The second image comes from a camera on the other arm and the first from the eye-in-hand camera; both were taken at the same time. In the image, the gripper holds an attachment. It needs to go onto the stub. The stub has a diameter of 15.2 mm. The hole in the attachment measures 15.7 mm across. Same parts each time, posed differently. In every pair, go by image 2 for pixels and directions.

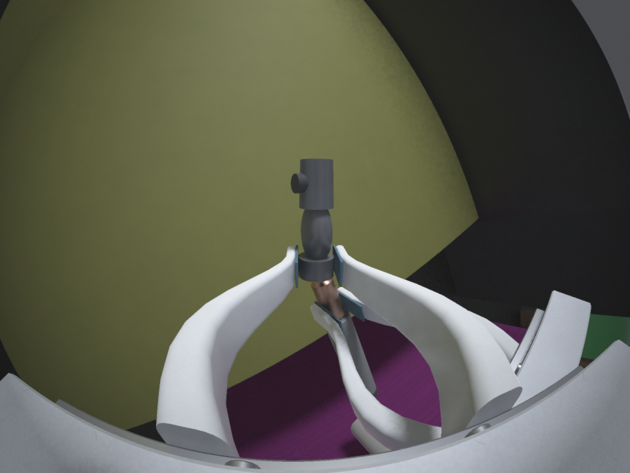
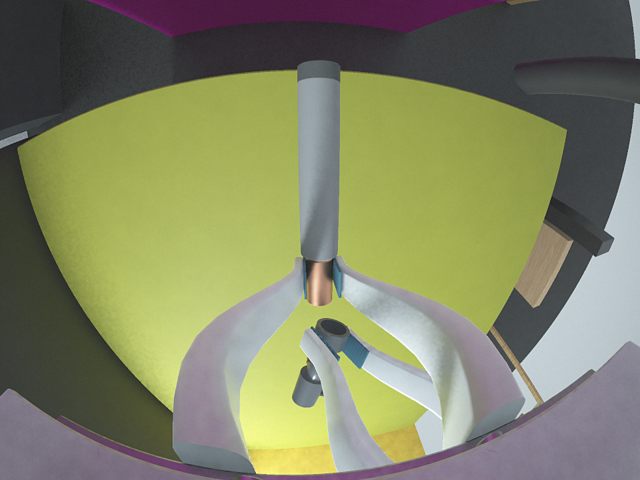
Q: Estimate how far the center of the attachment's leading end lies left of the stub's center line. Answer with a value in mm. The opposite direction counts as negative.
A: -8.6
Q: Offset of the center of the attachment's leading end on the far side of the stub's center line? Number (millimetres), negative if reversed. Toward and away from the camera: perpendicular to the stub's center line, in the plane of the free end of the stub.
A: -12.4
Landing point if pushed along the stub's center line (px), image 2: (334, 314)
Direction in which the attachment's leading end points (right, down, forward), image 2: [0.30, -0.94, -0.19]
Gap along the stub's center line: 9.9 mm

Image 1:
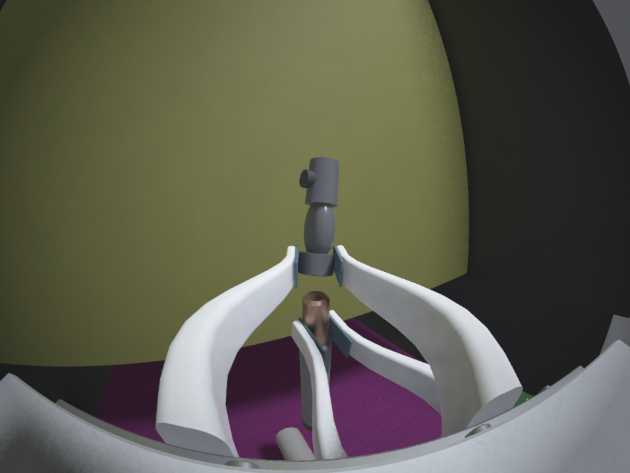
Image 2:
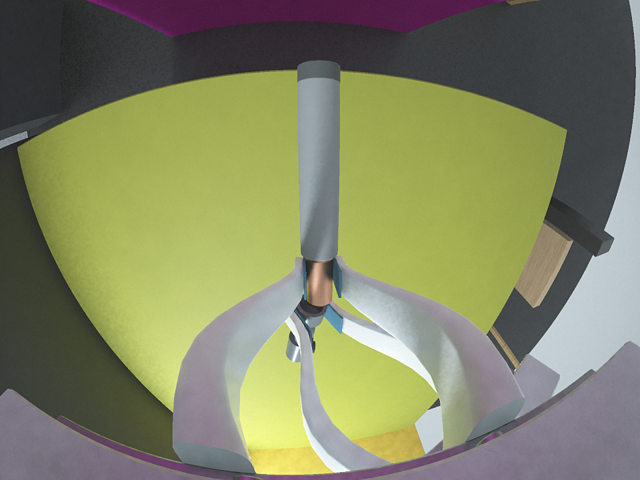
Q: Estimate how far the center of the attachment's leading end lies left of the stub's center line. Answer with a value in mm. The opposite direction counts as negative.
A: +4.8
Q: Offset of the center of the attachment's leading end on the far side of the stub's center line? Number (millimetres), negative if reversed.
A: +8.4
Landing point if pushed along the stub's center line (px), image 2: (311, 293)
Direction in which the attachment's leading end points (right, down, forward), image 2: [0.22, -0.81, -0.54]
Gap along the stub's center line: 8.9 mm

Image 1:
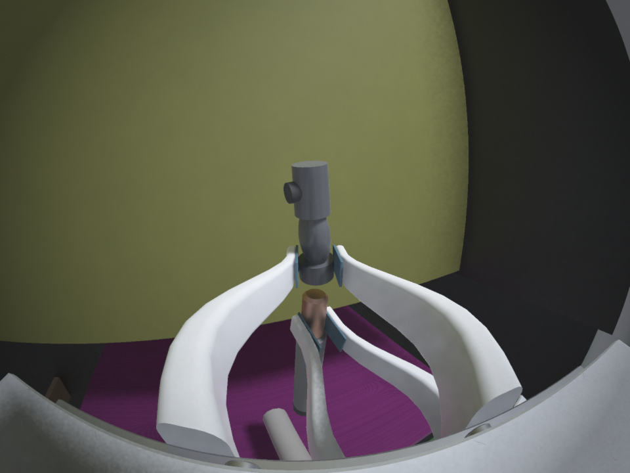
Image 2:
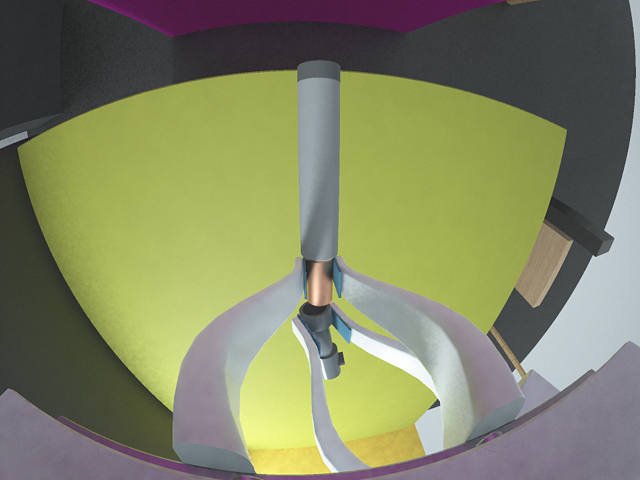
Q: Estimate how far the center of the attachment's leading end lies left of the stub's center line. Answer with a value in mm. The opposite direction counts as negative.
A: +3.1
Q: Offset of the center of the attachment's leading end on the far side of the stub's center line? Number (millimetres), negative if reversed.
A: +5.1
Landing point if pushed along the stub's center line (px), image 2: (314, 296)
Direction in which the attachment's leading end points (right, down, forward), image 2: [-0.17, -0.92, -0.35]
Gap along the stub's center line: 9.1 mm

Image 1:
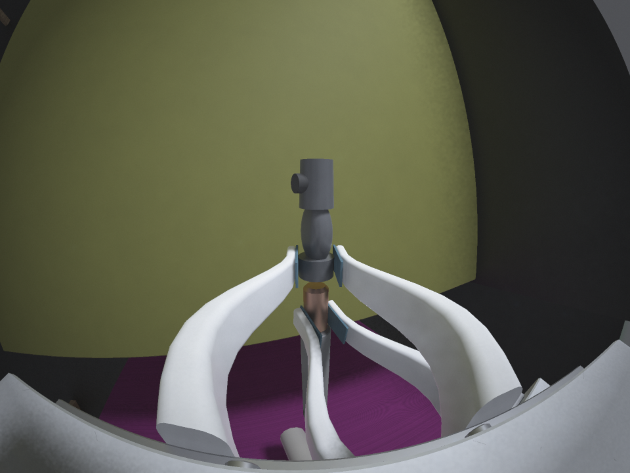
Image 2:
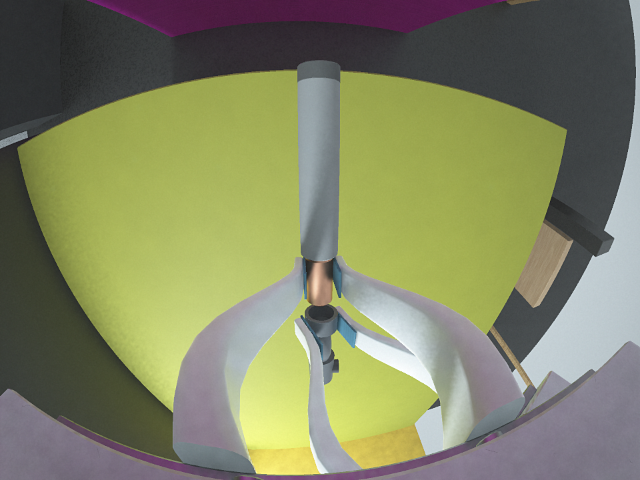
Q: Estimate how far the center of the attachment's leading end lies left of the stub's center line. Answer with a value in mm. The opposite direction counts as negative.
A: -1.0
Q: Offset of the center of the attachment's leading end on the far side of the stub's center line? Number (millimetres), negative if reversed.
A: -1.8
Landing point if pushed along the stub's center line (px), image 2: (321, 302)
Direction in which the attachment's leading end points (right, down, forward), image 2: [0.00, -0.93, -0.37]
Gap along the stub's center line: 7.3 mm

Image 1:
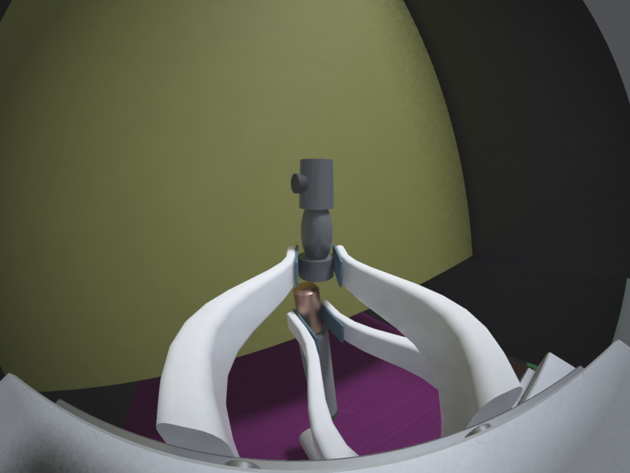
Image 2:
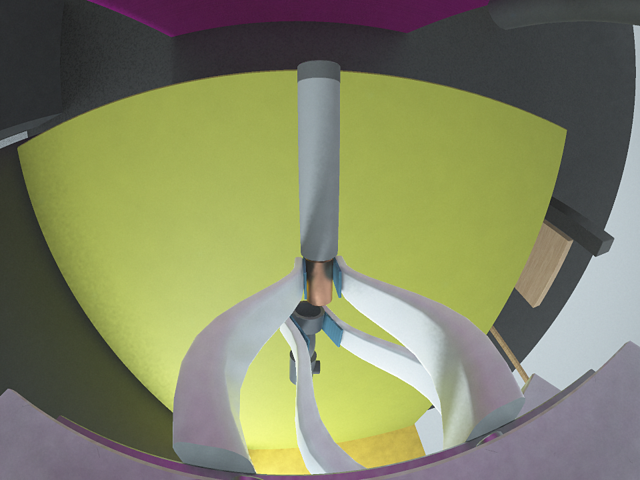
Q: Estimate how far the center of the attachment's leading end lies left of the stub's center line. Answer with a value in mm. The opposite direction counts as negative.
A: +7.0
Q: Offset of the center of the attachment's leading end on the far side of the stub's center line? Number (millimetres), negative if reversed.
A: -1.5
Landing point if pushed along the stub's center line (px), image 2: (307, 302)
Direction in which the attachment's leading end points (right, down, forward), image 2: [0.11, -0.94, -0.32]
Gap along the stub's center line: 5.1 mm

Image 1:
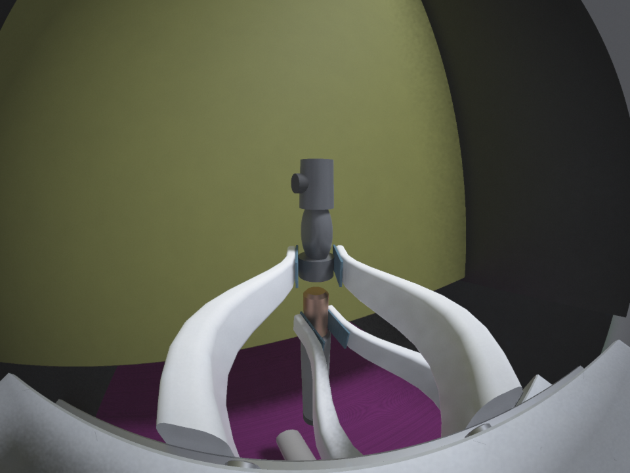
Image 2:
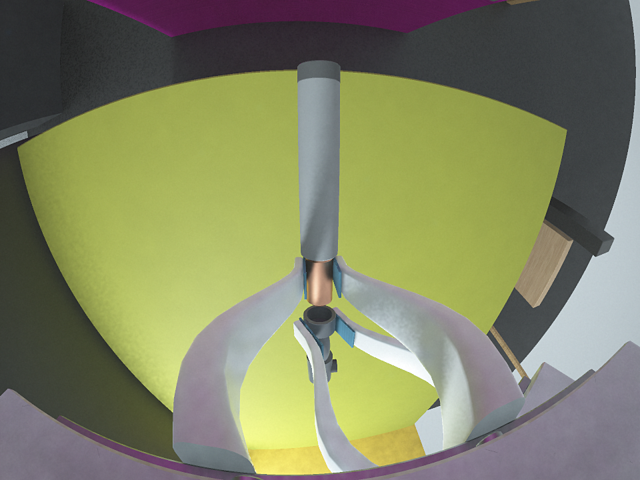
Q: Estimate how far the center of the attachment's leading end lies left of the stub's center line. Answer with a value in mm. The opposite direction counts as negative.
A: 0.0
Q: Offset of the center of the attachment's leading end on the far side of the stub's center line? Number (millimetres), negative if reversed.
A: 0.0
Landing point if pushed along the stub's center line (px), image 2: (319, 300)
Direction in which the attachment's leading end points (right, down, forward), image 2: [0.00, -0.93, -0.37]
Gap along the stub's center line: 10.1 mm
